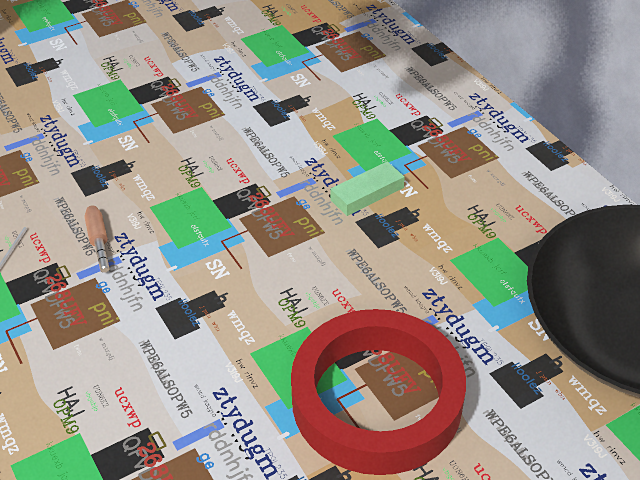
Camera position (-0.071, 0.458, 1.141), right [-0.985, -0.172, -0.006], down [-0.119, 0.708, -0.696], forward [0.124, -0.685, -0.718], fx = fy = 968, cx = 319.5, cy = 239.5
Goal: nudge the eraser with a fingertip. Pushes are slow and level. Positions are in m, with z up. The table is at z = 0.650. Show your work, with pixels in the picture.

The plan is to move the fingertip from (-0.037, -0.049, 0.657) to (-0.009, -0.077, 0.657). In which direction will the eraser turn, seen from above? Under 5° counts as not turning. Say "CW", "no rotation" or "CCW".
Center of mass: (367, 188)
Path: (398, 203) to (366, 173)
Looking along the push, its line passes 0.008 m right of the center of mass.
Pushing on the right turns it counterclockwise.
Answer: CCW
